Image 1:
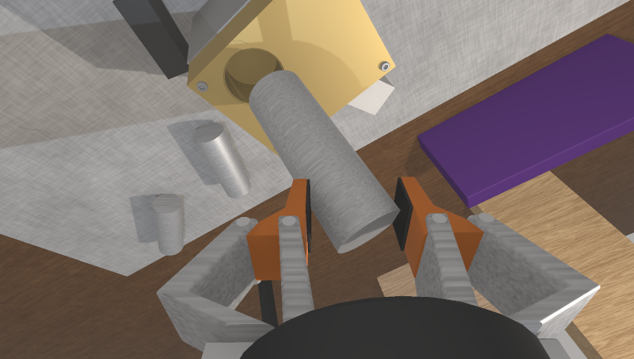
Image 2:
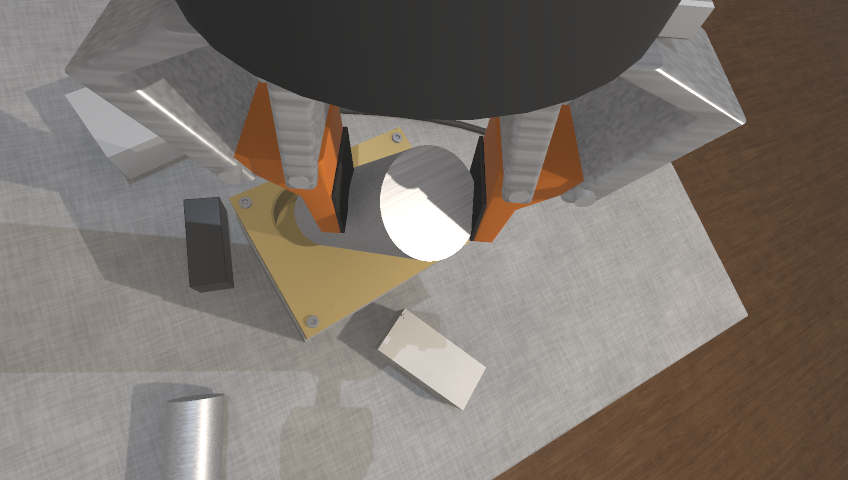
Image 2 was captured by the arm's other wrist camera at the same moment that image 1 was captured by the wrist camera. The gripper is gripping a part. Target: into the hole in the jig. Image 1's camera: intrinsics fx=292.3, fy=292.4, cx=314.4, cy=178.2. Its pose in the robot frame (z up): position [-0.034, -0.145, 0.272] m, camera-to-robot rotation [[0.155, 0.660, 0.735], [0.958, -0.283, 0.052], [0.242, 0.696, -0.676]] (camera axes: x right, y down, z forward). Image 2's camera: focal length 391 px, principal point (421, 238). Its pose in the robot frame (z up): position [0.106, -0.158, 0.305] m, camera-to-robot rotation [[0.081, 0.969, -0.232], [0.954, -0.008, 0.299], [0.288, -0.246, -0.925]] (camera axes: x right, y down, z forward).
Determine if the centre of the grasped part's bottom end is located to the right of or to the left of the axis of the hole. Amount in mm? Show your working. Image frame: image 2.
Leading end at (328, 212), hole at (308, 212)
Gap along the axis ≈ 14.7 mm
Pushed straight in, it lands at (326, 221)
Its miss has a component of 19.4 px to the right
Scale that way ≈ 2.09 px/mm
Offset = 19.4 / 2.09 = 9.3 mm
Answer: Right, 9.3 mm
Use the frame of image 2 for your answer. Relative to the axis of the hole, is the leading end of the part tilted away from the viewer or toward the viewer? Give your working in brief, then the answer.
Leading end at (328, 212)
50 mm back along its center line: (373, 208)
If it were straight, that would be at (339, 167)
The difference has a component of 31.1 px toward the viewer
At about 2.67 px/mm, that's 31.1 / 2.67 = 11.6 mm
Its tail end leans asin(11.6 / 50) = 13° that way, so its leading end points away from the viewer
Answer: Away
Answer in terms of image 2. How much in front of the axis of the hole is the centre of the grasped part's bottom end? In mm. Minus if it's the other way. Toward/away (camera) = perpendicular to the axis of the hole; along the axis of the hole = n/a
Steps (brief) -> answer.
Image 2: leading end at (328, 212), hole at (308, 212)
Image 1: leading end at (275, 95), hole at (255, 79)
Let g be the gap along the axis, d the offset away from image 2's camera, and s the offset to the right in image 2
s ≈ 9.3 mm
In image 2 it looks 0.9 mm out along the axis: 0.31 g + 0.95 d - 0.07 s = 0.9
In image 1 it looks 9.8 mm out along the axis: 0.45 g - 0.89 d + 0.05 s = 9.8
Solving: g = 14.6 mm, d = -3.1 mm
Answer: 3.1
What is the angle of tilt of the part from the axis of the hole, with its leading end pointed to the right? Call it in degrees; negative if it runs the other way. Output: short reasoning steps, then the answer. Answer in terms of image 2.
Leading end at (328, 212)
50 mm back along its center line: (373, 208)
If it were straight, that would be at (339, 167)
The difference has a component of 40.1 px to the right
At about 2.91 px/mm, that's 40.1 / 2.91 = 13.8 mm
Its tail end leans asin(13.8 / 50) = 16° that way, so its leading end points to the left
Answer: -16
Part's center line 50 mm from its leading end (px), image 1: (322, 163)
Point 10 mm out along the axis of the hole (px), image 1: (257, 88)
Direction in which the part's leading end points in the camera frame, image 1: [-0.49, -0.76, 0.42]
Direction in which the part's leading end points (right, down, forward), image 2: [-0.52, -0.03, 0.86]
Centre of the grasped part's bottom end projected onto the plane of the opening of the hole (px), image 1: (272, 82)
